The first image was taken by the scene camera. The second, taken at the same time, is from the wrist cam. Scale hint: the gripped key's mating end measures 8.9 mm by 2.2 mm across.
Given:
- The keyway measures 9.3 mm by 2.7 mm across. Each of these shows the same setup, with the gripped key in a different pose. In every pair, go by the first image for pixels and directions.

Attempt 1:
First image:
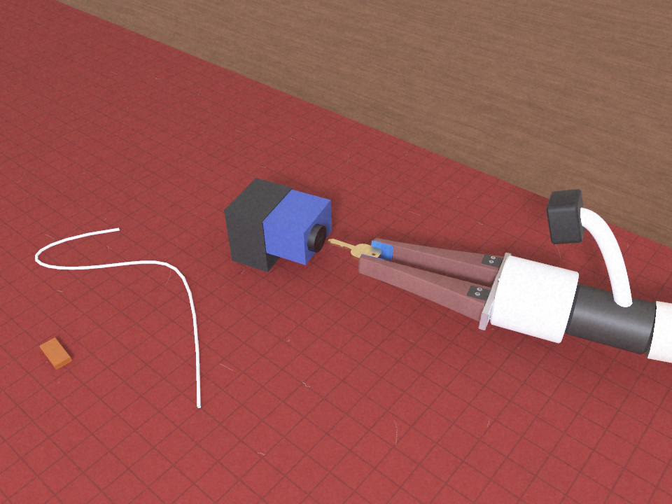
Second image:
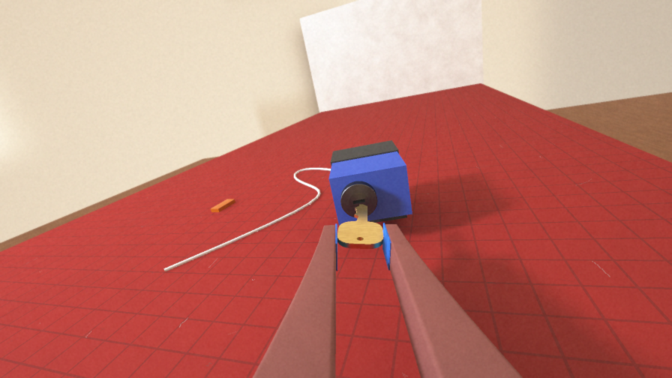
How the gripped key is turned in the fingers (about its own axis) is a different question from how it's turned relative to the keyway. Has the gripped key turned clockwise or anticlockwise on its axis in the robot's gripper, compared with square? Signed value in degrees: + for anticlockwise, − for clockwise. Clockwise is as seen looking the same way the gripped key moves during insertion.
0

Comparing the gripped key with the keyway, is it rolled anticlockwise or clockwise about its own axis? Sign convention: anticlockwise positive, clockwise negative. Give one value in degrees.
-10

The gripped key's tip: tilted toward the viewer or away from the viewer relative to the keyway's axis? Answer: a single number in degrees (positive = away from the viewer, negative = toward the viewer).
2

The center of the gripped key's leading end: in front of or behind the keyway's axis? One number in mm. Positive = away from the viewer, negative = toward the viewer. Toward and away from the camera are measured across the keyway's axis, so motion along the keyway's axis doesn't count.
1.1
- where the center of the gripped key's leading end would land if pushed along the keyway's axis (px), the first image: (321, 238)

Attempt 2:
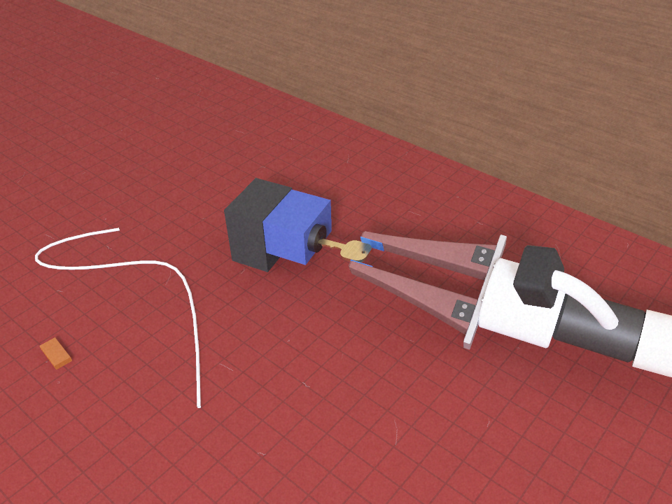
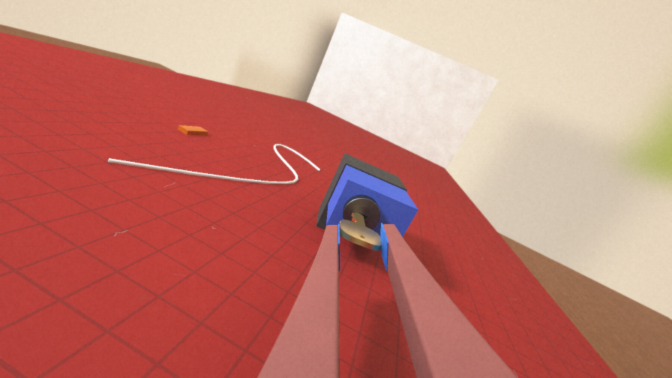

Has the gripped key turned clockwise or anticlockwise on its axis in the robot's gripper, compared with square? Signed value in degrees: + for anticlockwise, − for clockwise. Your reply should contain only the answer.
-23

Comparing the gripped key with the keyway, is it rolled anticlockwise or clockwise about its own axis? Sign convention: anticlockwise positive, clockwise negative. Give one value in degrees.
2

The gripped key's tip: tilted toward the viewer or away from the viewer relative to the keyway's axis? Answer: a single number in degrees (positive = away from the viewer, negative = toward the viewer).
6

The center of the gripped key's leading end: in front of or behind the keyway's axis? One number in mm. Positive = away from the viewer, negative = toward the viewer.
-2.9
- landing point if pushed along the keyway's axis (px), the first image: (318, 241)

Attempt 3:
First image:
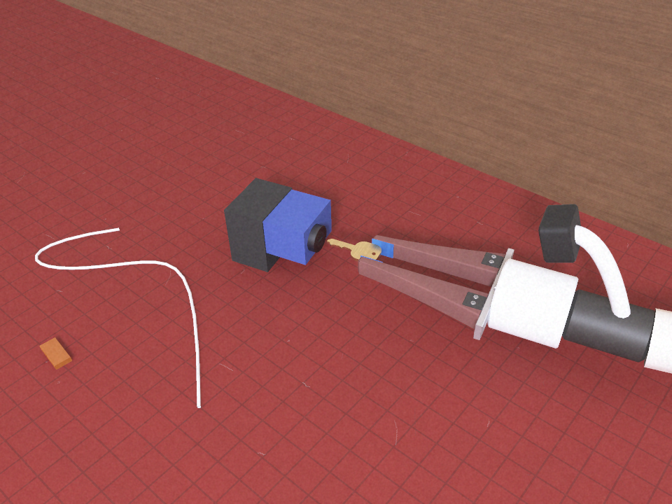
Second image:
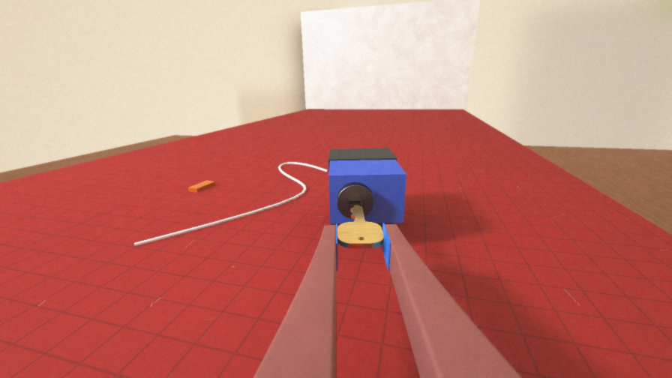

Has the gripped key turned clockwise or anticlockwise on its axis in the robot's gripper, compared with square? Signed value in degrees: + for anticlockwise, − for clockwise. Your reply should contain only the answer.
0

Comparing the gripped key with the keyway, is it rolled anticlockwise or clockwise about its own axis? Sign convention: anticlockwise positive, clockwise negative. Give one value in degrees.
0

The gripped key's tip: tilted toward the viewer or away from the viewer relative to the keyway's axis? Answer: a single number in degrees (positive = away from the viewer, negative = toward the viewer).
0

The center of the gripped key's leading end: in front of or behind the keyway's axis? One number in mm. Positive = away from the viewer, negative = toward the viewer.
0.0
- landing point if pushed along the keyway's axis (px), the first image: (320, 239)
